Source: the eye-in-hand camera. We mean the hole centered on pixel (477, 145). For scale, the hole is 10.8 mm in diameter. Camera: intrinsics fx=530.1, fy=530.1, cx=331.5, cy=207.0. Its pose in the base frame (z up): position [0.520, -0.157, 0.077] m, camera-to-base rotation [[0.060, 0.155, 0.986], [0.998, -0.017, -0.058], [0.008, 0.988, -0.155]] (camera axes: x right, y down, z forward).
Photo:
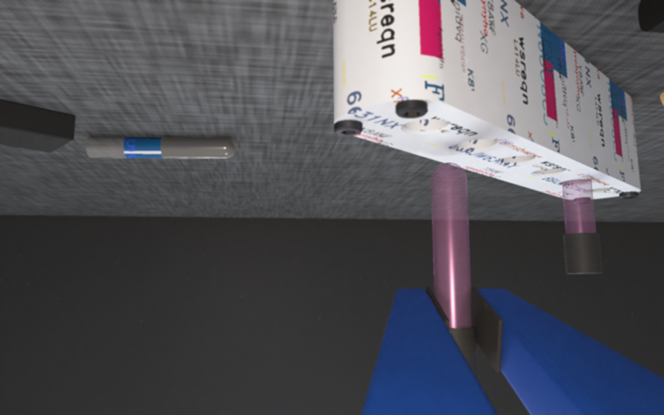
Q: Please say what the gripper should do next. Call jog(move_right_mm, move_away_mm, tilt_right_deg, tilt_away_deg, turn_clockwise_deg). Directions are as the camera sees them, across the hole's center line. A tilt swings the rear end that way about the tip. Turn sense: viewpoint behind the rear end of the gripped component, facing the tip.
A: jog(7.9, -5.1, 1, 0, 0)

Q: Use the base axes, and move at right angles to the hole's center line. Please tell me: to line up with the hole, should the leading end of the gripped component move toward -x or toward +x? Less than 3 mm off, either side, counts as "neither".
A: -x

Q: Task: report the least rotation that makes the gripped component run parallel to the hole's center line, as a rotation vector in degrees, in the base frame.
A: [0, 0, 0]

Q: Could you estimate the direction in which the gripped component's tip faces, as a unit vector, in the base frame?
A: [-0.01, 0.01, -1.00]

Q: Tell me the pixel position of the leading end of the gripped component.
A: [448, 163]

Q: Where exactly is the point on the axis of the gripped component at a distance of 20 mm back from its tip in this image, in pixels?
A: [450, 233]

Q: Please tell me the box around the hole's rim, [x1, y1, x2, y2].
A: [456, 140, 497, 150]

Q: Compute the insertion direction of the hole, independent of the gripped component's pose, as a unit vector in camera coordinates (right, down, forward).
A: [-0.01, -0.99, 0.16]

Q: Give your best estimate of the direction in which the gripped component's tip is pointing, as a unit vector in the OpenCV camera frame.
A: [0.00, -0.99, 0.15]

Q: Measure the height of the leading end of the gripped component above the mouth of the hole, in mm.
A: 3.1

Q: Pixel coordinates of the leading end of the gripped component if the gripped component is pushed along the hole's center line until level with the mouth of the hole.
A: [447, 152]

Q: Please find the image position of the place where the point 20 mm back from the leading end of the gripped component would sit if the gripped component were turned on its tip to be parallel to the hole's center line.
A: [451, 233]
